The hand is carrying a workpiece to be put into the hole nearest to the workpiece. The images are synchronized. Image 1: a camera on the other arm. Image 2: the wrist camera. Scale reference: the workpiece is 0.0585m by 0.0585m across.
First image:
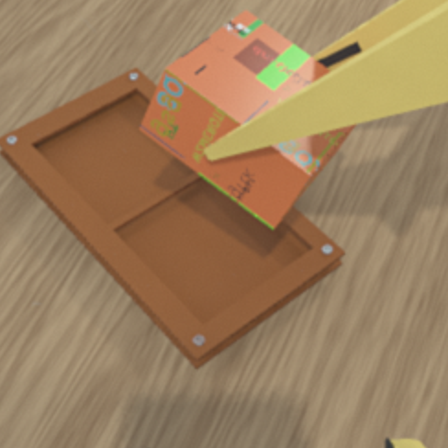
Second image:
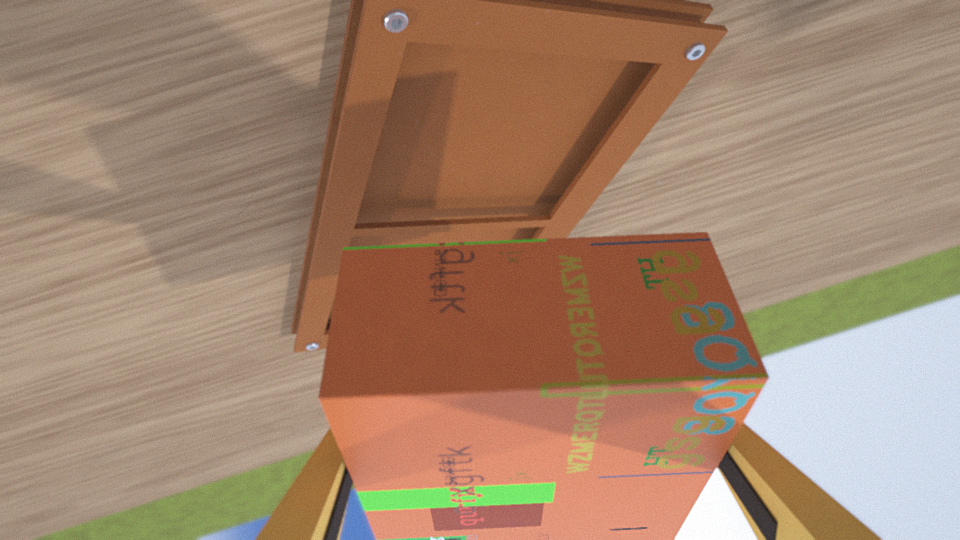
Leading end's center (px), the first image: [243, 142]
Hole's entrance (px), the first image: [212, 238]
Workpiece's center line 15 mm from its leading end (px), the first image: [260, 113]
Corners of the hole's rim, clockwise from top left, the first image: [112, 229], [221, 164], [314, 247], [203, 325]
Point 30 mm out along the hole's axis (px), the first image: [215, 191]
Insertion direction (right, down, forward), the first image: [-0.02, 0.57, 0.82]
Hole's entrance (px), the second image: [496, 152]
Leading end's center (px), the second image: [520, 346]
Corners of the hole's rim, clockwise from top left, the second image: [406, 41], [662, 63], [550, 219], [353, 229]
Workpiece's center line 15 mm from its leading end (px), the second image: [527, 414]
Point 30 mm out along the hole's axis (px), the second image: [535, 256]
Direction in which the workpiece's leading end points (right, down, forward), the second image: [-0.04, -0.73, 0.68]
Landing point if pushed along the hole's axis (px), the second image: [453, 148]
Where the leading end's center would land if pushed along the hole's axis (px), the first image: [236, 227]
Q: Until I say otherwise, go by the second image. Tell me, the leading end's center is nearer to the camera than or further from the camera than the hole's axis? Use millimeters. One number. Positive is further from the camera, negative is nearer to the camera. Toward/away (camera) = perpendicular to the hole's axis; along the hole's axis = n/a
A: -7
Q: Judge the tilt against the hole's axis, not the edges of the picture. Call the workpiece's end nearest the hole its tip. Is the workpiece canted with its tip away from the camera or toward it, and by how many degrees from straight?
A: Tip away from the camera, 19°
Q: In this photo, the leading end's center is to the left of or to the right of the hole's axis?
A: Left
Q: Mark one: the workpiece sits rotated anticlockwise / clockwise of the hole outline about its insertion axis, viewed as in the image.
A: anticlockwise
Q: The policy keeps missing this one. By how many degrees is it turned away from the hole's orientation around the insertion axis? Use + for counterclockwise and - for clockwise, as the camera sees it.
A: 19°
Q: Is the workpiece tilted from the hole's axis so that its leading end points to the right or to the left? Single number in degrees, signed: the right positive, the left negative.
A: +10
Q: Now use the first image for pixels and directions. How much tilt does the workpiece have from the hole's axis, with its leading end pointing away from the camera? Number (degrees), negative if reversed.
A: -5
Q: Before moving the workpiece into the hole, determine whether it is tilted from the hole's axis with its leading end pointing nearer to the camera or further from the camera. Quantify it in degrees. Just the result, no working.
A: 5 degrees nearer
